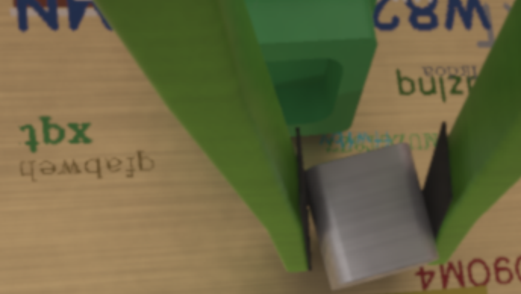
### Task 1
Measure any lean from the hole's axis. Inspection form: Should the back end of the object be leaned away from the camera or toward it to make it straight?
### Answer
The back end should be leaned 12° toward the camera.
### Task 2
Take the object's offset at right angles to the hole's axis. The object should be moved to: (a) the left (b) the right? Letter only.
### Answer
a
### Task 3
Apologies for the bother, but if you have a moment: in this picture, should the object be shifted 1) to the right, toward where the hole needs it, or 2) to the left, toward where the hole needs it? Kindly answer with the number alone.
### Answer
2
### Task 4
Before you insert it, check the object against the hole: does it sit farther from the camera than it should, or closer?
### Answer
Closer
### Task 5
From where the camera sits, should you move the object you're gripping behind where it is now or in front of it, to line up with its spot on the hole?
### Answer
Behind
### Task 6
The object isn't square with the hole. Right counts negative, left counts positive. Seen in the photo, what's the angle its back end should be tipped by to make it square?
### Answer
5°
